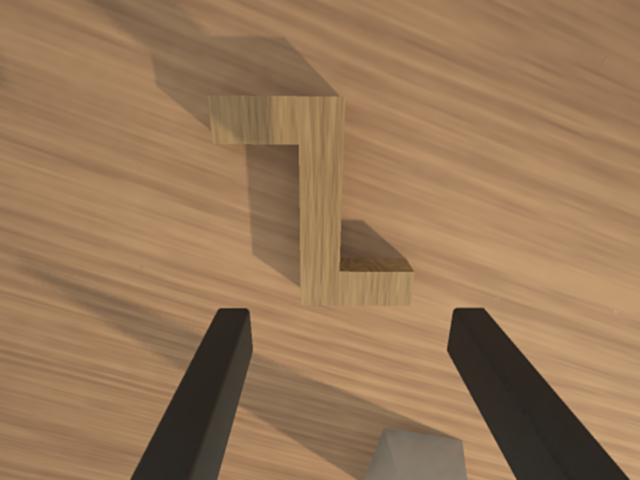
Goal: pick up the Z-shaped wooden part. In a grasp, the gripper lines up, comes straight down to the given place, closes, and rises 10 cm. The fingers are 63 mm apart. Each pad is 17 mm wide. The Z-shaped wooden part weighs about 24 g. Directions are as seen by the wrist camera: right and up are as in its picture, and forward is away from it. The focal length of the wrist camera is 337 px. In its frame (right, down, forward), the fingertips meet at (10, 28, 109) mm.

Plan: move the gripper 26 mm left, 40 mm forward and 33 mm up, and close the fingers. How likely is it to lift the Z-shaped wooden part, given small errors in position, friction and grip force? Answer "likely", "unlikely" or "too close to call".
likely
